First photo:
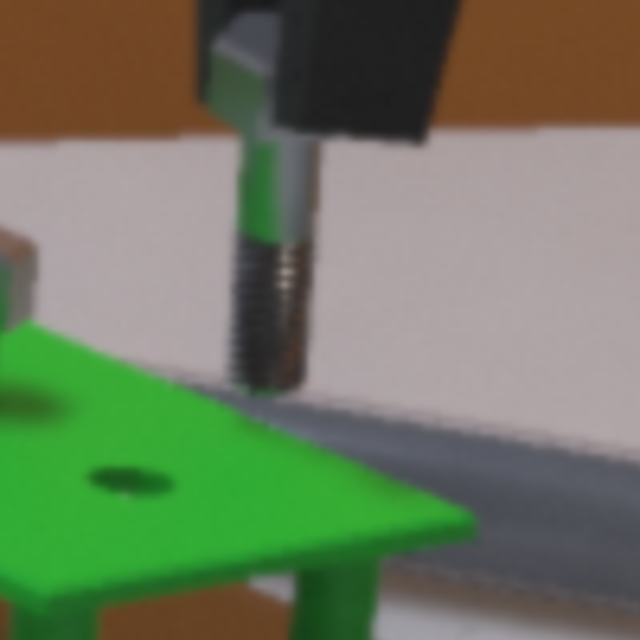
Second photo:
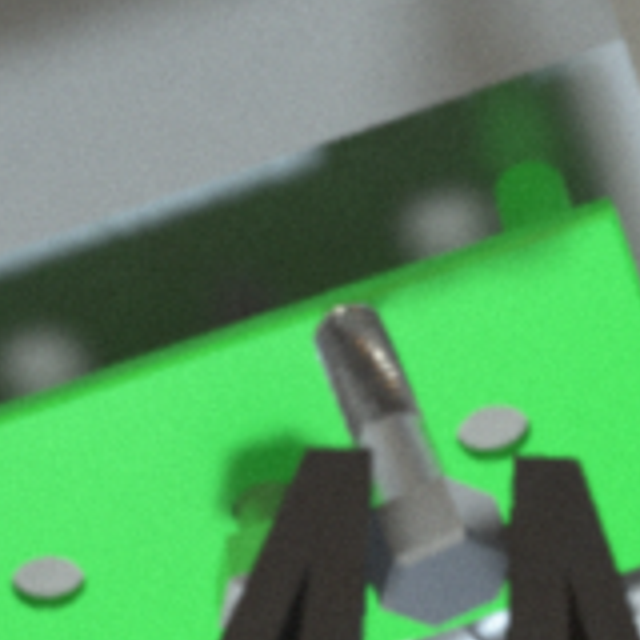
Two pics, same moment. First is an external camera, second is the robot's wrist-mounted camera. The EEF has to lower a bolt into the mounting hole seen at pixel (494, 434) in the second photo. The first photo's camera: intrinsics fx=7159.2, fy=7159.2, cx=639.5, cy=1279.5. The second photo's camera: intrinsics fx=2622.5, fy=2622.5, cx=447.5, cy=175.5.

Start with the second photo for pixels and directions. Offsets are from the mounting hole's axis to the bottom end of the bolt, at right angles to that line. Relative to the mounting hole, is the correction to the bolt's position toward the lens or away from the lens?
Away from the lens
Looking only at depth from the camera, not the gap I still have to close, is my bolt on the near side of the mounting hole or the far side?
It's on the near side.
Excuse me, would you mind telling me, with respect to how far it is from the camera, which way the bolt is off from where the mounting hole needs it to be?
Too near the camera
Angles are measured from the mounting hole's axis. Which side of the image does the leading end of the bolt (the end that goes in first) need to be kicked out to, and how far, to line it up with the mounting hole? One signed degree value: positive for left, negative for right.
-9°
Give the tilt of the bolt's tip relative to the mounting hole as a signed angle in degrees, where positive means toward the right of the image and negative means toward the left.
-9°
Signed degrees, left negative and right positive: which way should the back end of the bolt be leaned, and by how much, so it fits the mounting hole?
-9°
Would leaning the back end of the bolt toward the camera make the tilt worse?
No
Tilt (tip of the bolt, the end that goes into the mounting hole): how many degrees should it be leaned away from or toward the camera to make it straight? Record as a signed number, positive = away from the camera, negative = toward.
8°
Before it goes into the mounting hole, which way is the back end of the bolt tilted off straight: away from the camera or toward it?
The back end is tilted 8° away from the camera.
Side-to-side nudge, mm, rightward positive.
8 mm
